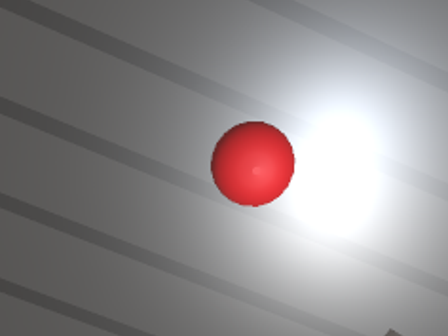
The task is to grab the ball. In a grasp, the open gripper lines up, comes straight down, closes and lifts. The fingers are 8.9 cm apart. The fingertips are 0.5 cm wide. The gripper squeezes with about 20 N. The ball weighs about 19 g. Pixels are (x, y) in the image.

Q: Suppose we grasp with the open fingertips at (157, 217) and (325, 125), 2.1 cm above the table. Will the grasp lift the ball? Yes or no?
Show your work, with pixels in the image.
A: Way in: clear.
The fingers overlap it by 1.8 cm from their tips.
Width at the pads: 3.9 cm
Once gripped, the pads press on it about 10° from head-on.
Weight: about 19 g
Center of mass: (252, 164), 0.0 cm horizontally from the middle of where it's gripped
The pads can hold that.
Answer: Yes
